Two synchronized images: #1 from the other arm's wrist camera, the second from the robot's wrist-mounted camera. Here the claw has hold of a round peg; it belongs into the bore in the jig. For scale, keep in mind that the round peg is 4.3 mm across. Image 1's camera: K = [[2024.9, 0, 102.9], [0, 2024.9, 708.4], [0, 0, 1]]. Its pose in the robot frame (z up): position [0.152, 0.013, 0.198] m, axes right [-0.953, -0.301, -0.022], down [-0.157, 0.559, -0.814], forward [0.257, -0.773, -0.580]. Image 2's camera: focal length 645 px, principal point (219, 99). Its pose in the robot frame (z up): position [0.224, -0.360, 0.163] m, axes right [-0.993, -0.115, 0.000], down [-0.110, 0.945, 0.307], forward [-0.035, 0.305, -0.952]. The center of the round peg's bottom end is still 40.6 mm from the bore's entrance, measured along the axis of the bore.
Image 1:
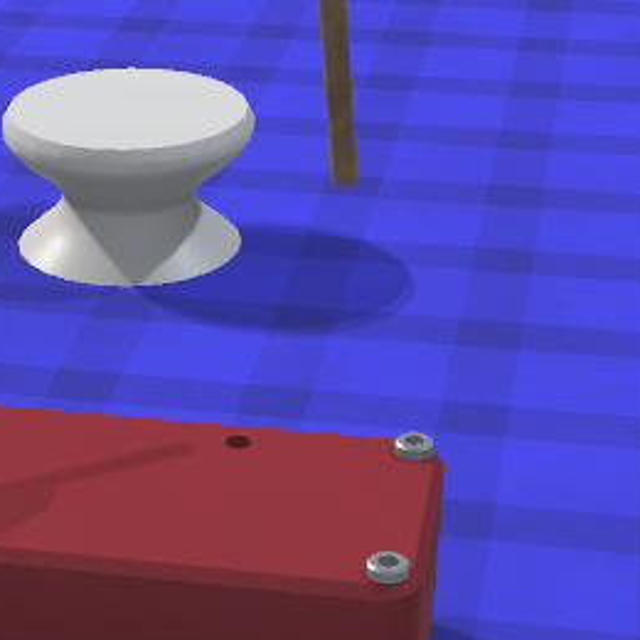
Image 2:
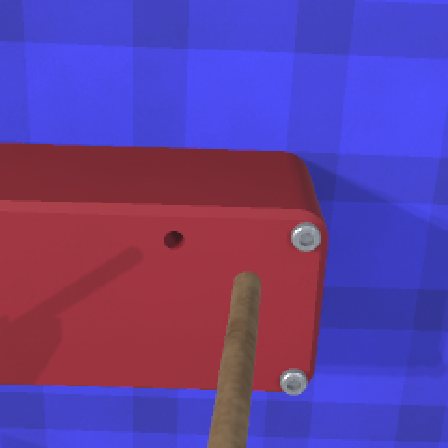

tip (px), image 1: (344, 180)
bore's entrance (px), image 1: (238, 442)
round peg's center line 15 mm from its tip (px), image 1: (338, 89)
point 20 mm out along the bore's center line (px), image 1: (240, 333)
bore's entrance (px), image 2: (174, 240)
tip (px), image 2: (247, 283)
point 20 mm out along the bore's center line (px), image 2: (167, 293)
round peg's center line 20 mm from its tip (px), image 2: (236, 373)
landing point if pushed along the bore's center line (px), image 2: (240, 174)
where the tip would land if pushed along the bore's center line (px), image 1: (334, 404)
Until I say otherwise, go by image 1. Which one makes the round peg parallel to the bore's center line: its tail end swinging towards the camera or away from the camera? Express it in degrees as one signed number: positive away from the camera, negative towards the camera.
-1
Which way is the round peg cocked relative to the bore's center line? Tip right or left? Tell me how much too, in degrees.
7° right
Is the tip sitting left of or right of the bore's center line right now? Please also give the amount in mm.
16 mm right
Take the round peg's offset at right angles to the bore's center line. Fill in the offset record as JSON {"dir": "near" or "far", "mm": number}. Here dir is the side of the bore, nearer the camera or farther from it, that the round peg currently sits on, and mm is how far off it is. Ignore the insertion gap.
{"dir": "far", "mm": 15}
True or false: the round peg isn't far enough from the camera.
False
